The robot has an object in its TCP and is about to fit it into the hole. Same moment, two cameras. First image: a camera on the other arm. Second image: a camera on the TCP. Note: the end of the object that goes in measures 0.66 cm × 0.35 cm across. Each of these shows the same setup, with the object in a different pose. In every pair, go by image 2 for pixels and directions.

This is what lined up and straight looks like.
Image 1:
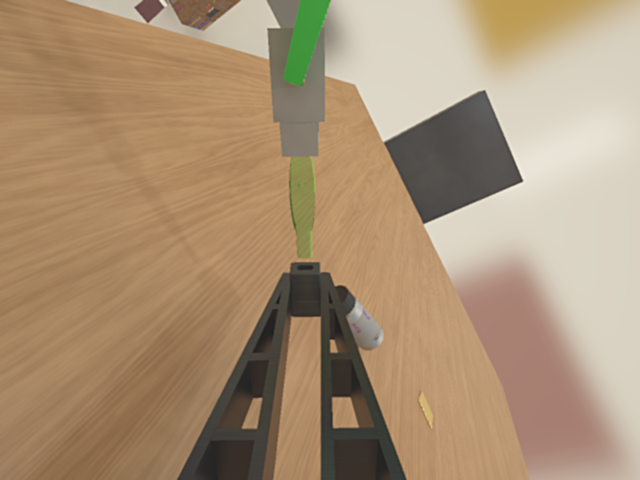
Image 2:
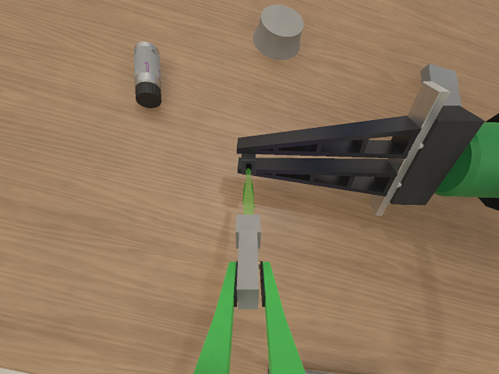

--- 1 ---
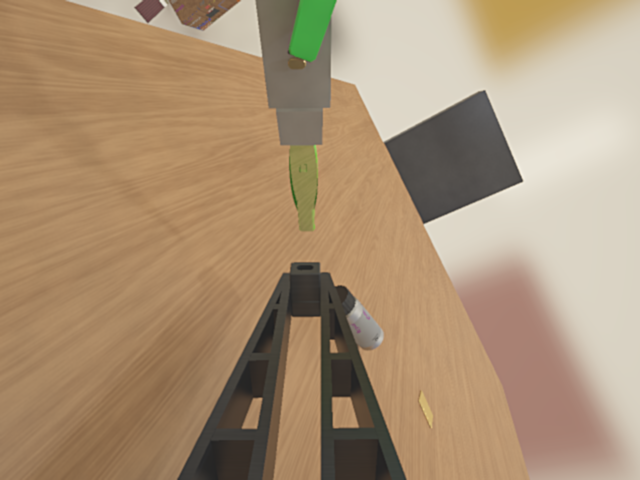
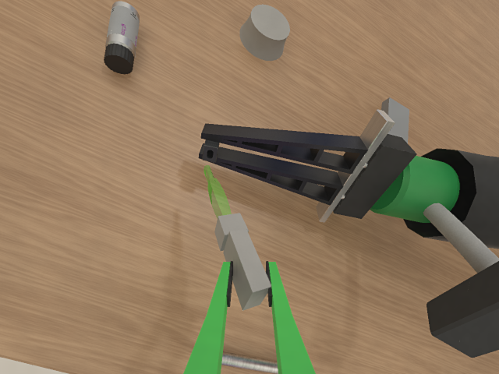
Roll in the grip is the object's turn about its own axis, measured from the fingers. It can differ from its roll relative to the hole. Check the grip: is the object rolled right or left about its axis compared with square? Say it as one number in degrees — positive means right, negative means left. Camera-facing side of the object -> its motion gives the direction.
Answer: 14

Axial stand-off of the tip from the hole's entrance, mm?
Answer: 18.9 mm

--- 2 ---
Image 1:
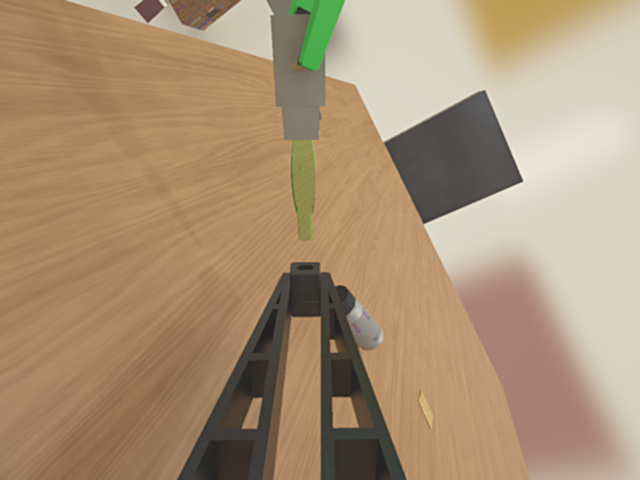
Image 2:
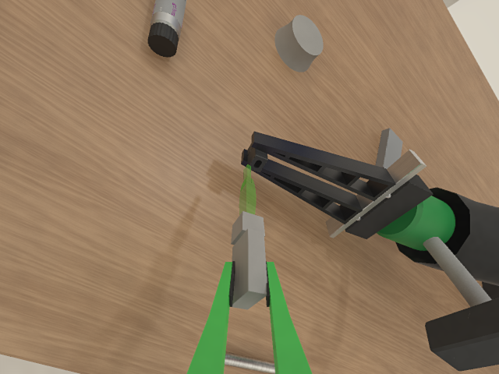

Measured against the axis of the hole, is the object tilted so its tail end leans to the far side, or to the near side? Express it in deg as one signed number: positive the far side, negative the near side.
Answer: 0

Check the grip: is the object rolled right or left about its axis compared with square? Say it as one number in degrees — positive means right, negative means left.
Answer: 26

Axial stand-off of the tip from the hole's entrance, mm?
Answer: 9.7 mm

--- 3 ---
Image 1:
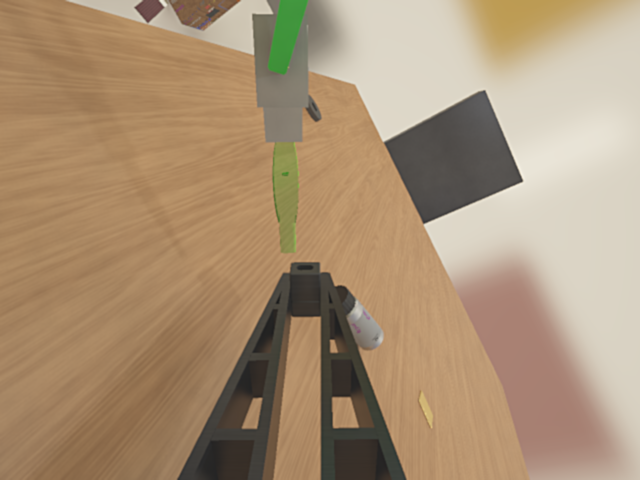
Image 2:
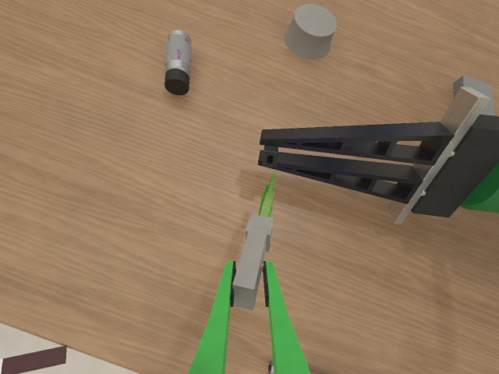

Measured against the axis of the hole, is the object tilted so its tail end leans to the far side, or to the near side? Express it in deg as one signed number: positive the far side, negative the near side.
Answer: -1

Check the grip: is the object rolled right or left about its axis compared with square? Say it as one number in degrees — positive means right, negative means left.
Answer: 0

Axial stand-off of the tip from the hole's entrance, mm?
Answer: 10.1 mm

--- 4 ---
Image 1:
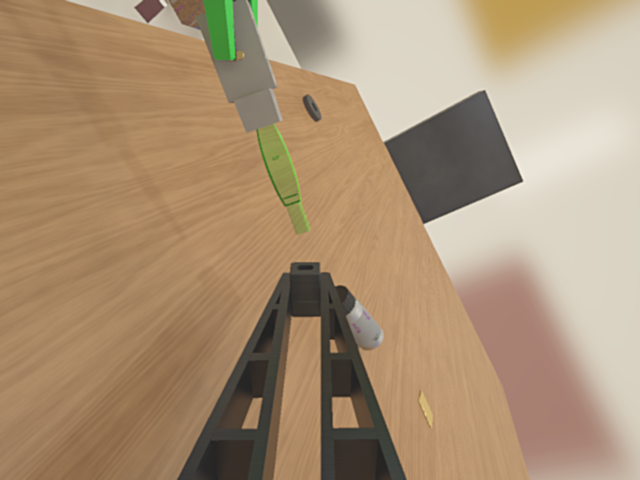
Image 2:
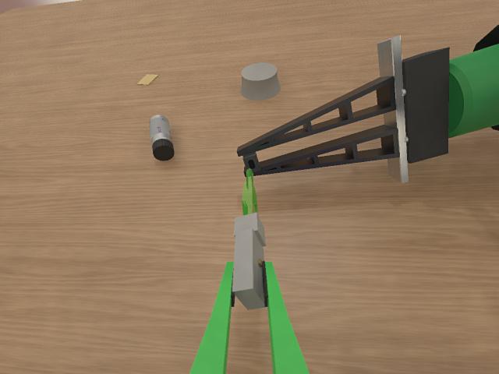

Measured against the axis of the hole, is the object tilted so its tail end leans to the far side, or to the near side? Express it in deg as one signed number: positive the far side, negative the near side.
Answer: 19

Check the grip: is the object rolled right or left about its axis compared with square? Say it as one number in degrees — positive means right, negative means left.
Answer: -19

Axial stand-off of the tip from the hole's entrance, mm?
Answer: 16.6 mm
